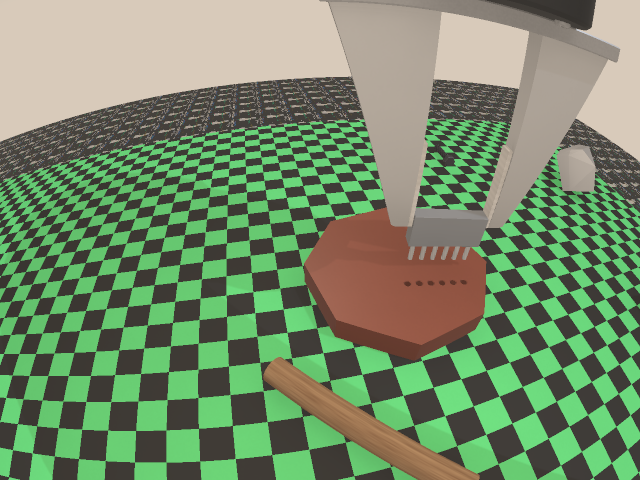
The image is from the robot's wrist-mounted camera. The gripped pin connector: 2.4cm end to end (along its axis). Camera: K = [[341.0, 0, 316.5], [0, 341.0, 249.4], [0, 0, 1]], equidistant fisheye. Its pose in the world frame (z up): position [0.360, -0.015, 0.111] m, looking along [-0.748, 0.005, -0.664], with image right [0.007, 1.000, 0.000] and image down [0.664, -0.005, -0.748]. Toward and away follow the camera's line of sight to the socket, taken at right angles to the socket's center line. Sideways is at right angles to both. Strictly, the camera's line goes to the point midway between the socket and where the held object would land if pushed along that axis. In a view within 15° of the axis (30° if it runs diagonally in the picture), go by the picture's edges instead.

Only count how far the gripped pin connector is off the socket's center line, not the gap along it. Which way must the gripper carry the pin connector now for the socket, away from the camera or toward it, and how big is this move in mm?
Toward the camera, 11 mm.
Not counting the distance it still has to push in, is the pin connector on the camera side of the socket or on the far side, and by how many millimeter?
On the far side, 11 mm.
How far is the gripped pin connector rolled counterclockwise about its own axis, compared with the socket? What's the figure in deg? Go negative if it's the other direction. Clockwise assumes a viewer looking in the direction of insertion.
0
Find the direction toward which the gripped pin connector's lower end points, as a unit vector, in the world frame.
[0.00, -0.01, -1.00]
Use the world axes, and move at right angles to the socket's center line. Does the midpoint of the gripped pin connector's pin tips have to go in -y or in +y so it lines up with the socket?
-y
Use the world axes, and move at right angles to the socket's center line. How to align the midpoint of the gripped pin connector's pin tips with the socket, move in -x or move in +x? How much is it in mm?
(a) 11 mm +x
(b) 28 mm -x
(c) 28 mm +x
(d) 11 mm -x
a
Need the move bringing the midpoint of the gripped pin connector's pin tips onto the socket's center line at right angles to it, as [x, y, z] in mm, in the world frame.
[10.7, -2.4, 0.0]
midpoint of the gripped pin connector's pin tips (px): (437, 258)
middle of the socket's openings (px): (436, 282)
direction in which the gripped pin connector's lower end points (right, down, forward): [-0.01, 0.75, 0.66]
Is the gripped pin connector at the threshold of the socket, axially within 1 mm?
no
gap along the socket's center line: 4 mm
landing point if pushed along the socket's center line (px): (435, 264)
